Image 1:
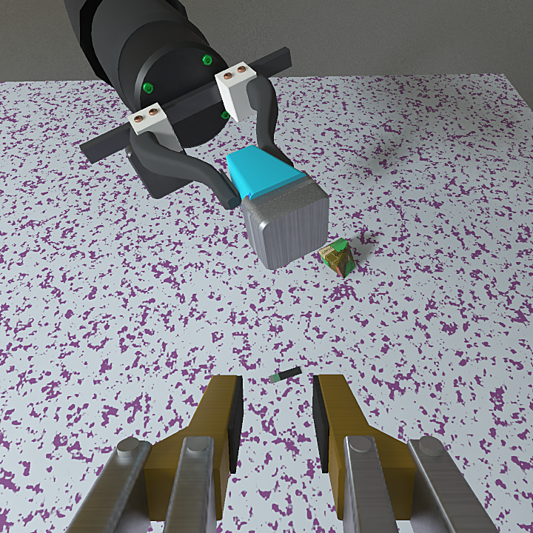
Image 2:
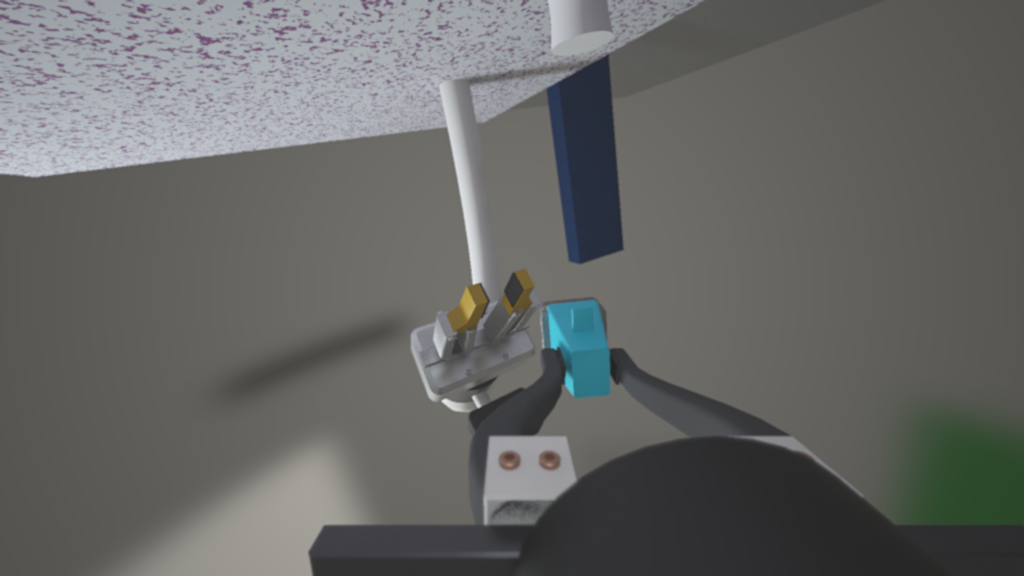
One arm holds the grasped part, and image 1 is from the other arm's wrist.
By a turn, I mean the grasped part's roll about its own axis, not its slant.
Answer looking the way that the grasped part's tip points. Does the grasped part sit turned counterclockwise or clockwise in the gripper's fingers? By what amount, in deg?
6° counterclockwise
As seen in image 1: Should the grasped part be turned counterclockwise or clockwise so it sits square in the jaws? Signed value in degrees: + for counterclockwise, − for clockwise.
6
